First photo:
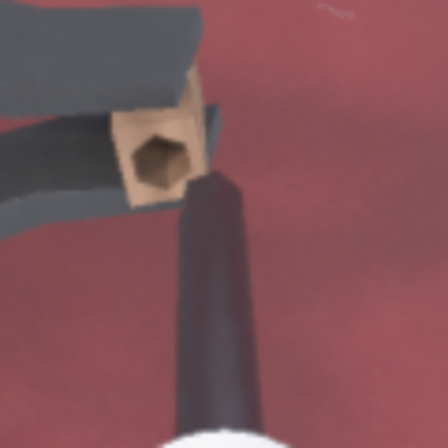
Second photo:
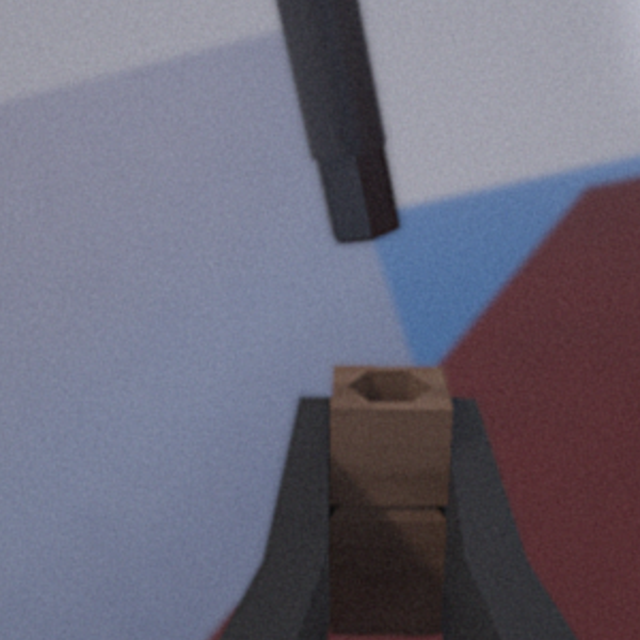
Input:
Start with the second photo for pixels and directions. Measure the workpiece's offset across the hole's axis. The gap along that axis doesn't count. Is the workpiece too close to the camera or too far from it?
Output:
Too far
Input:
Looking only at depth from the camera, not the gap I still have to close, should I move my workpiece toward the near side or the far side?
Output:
Toward the near side.
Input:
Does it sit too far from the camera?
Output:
Yes.
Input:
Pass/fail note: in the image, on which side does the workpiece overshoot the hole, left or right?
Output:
Left
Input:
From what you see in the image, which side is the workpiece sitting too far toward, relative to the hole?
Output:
The left
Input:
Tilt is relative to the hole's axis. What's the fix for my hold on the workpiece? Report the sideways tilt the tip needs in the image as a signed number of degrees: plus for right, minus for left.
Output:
-13°
